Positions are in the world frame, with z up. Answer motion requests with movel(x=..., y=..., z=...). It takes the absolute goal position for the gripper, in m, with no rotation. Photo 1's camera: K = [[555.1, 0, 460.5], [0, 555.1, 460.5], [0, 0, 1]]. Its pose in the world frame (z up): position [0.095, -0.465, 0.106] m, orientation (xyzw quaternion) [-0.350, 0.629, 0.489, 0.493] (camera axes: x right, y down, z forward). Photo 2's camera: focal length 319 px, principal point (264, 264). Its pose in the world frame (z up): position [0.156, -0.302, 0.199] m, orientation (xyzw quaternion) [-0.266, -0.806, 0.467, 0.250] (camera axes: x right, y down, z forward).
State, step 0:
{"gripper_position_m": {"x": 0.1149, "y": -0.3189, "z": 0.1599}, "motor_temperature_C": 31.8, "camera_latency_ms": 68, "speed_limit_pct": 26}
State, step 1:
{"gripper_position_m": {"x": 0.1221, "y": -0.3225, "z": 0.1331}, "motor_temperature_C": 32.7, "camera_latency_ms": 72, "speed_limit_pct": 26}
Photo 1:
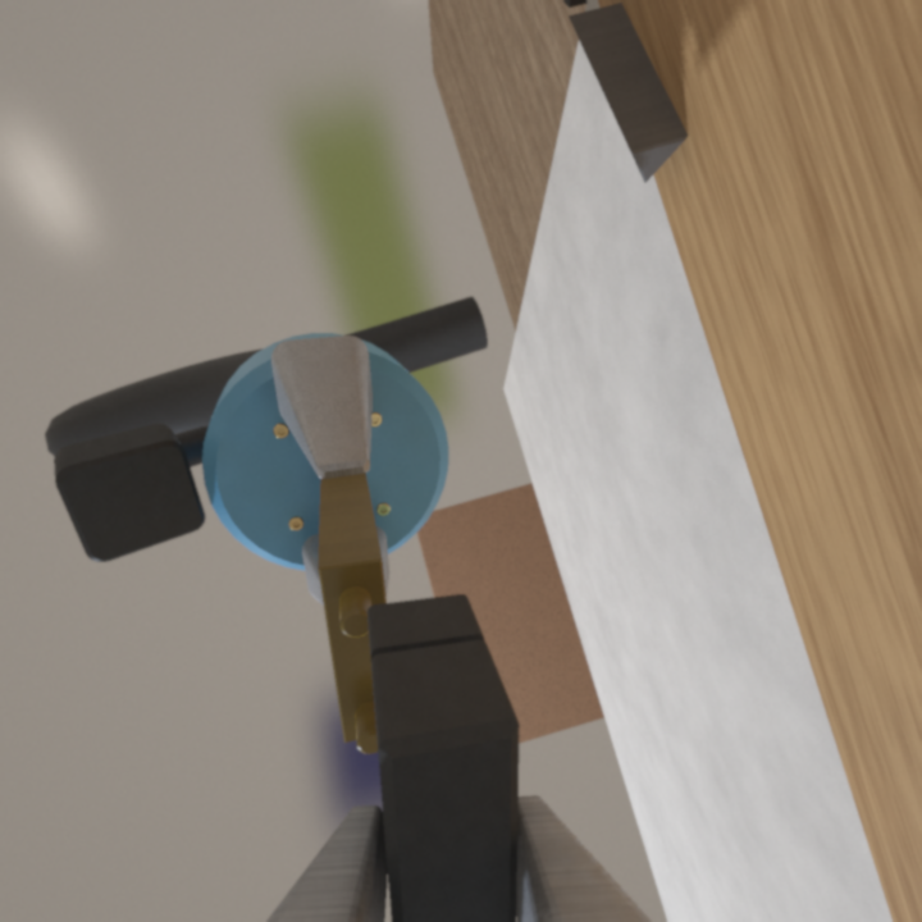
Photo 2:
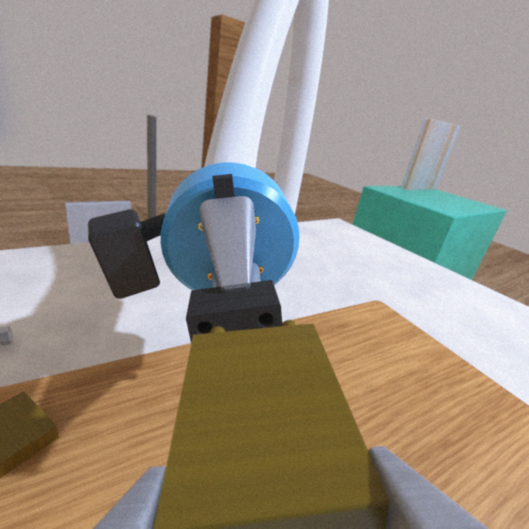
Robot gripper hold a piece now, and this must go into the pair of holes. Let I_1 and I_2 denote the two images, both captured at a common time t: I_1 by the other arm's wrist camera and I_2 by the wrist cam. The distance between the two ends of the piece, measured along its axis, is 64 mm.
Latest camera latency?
72 ms

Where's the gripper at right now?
{"x": 0.1221, "y": -0.3225, "z": 0.1331}

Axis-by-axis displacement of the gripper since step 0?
{"x": 0.0072, "y": -0.0036, "z": -0.0268}

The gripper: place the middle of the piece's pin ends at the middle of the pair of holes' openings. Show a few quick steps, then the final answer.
Now at {"x": 0.1221, "y": -0.3225, "z": 0.1331}
Move by {"x": -0.0055, "y": -0.0156, "z": -0.0107}
x: 0.1221 - 0.0055 = 0.1166
y: -0.3225 - 0.0156 = -0.3381
z: 0.1331 - 0.0107 = 0.1224
Answer: movel(x=0.1166, y=-0.3381, z=0.1224)

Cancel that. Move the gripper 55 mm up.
movel(x=0.1221, y=-0.3225, z=0.1881)
